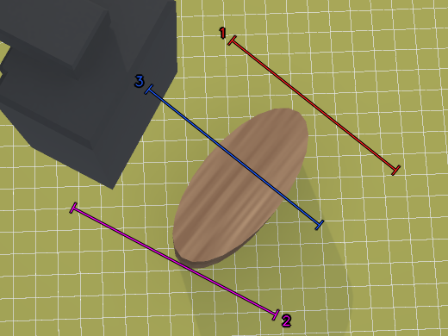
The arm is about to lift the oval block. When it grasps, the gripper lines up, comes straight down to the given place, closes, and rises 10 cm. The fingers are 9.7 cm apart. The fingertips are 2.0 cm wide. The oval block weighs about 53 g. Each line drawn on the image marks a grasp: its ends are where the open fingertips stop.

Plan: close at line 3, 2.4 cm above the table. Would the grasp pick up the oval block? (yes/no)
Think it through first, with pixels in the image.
Open fingertips: [148, 89] and [319, 225]
Way in: clear.
The fingers overlap it by 1.5 cm from their tips.
Width at the pads: 3.5 cm
Once gripped, the pads press on it head-on.
Weight: about 53 g
Center of mass: [237, 191], 1.0 cm horizontally from the middle of where it's gripped
The pads can hold that.
Answer: yes
